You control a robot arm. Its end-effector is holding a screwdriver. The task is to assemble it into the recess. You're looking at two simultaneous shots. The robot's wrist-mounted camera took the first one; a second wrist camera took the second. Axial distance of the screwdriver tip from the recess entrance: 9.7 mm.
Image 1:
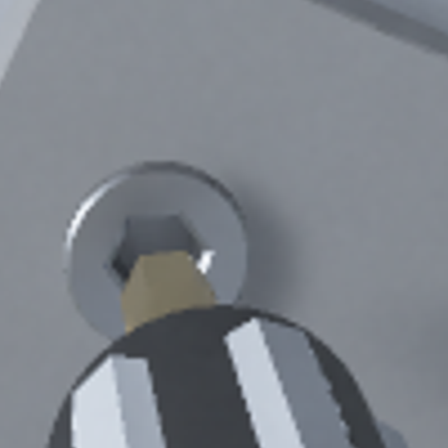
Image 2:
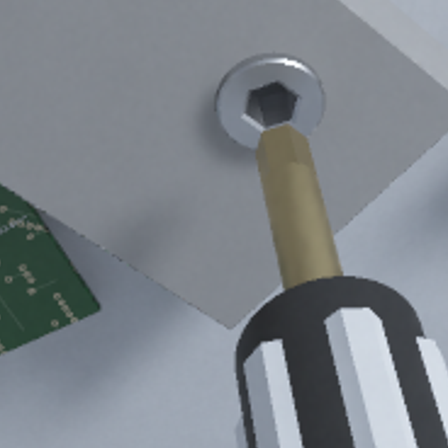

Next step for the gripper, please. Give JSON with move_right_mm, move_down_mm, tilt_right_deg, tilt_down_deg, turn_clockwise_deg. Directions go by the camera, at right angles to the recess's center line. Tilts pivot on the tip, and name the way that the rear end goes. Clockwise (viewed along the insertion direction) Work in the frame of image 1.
{"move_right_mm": 0.0, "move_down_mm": 0.0, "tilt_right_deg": 0, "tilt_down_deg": 0, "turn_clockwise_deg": 0}
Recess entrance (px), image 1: (158, 259)
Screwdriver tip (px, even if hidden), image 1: (165, 291)
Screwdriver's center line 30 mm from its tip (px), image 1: (196, 408)
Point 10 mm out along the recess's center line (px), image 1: (166, 292)
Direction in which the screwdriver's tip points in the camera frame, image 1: [-0.19, -0.03, 0.98]
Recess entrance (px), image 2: (271, 107)
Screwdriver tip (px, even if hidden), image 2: (280, 144)
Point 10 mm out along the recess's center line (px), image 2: (280, 145)
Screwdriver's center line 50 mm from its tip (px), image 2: (339, 393)
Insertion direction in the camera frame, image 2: [-0.26, -0.50, 0.83]
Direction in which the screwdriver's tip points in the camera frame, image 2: [-0.26, -0.50, 0.83]
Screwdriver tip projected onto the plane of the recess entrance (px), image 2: (272, 107)
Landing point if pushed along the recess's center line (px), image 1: (157, 259)
